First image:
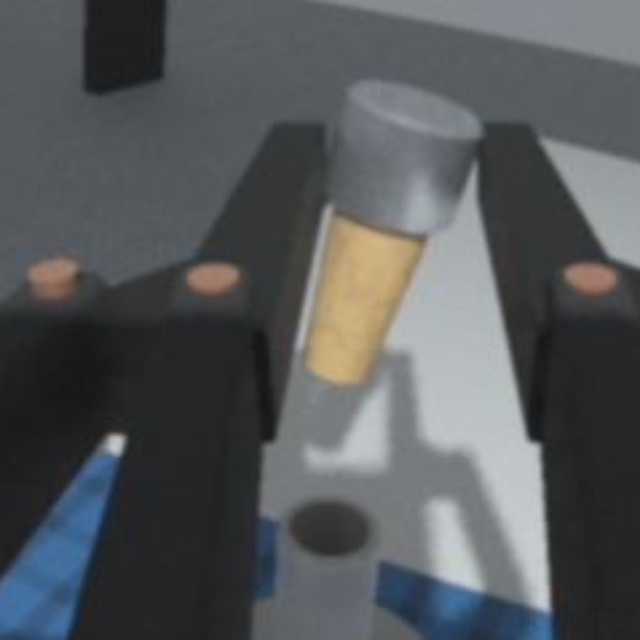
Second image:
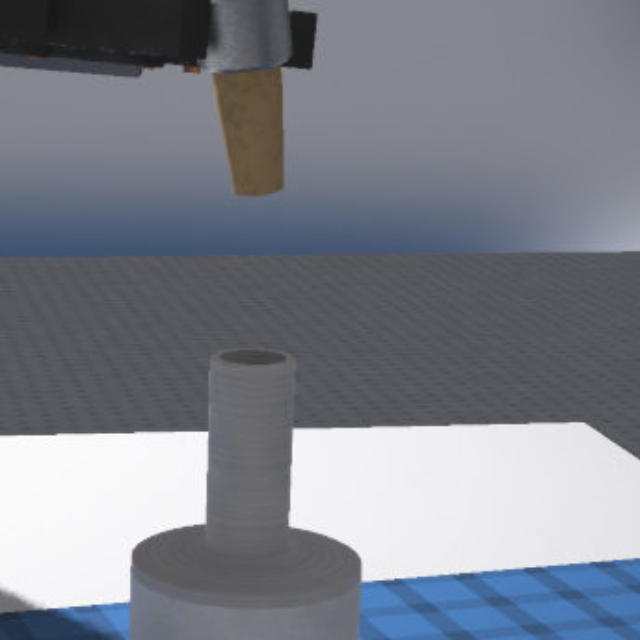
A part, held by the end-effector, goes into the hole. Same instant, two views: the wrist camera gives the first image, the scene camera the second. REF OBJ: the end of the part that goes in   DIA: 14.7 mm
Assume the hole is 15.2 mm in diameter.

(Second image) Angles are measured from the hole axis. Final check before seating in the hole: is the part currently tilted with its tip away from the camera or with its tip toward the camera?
It is tilted with its tip 8° away from the camera.
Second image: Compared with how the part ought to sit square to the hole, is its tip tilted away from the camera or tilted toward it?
Away from the camera
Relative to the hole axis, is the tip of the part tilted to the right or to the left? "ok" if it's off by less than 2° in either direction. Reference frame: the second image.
Right
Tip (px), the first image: (335, 363)
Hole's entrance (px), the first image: (330, 528)
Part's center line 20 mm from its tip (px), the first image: (370, 255)
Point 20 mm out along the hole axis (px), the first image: (336, 445)
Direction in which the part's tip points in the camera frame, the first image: [-0.29, 0.91, 0.29]
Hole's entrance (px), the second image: (253, 357)
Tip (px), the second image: (259, 189)
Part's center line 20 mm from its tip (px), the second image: (249, 100)
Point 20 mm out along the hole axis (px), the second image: (255, 269)
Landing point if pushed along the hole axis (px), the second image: (253, 355)
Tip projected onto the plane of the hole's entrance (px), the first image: (323, 532)
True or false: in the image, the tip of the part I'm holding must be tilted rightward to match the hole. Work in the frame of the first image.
True
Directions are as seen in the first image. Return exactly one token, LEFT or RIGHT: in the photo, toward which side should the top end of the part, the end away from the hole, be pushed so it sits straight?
LEFT
